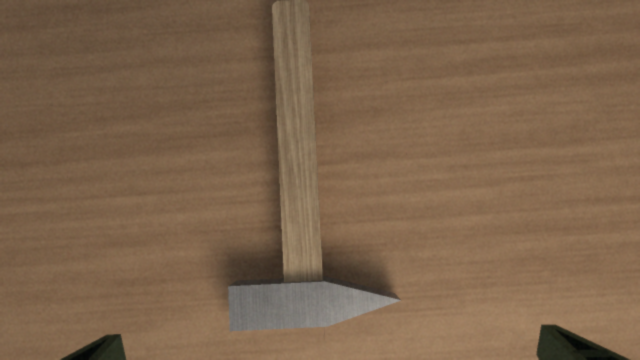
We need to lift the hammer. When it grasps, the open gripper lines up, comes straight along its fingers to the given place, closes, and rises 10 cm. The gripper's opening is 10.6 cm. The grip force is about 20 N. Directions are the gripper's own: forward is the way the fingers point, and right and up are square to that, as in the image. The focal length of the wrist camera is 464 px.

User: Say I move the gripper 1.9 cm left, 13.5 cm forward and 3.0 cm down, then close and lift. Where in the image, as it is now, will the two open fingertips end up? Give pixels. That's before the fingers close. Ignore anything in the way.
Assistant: [196, 224] and [388, 219]

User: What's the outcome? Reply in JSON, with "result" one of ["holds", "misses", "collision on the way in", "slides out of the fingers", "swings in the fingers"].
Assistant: {"result": "holds"}
